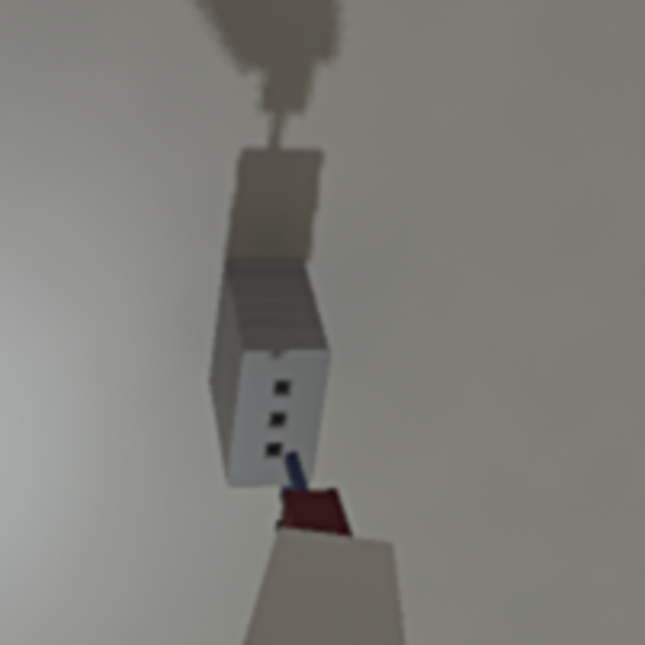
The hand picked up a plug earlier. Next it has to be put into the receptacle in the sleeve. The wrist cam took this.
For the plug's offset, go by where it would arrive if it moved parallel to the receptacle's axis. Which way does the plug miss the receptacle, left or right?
left
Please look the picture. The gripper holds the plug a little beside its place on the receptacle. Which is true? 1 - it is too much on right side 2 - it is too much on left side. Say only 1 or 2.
2
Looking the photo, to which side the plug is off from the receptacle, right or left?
Left
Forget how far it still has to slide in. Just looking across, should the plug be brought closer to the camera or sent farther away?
farther away
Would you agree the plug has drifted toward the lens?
Yes
